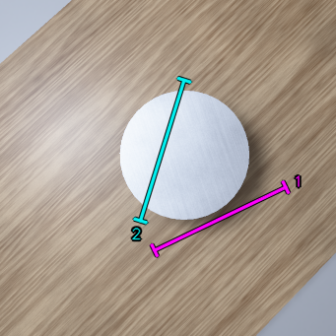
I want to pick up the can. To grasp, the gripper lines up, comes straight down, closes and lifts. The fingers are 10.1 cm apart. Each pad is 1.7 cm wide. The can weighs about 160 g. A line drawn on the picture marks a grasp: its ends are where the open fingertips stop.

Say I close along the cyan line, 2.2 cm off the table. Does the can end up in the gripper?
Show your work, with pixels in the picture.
Open fingertips: [140, 220] and [184, 80]
Way in: clear.
The fingers overlap it by 1.3 cm from their tips.
Width at the pads: 8.3 cm
Once gripped, the pads press on it about 10° from head-on.
Weight: about 160 g
Center of mass: [185, 155], 1.6 cm horizontally from the middle of where it's gripped
The pads can hold that.
Answer: Yes
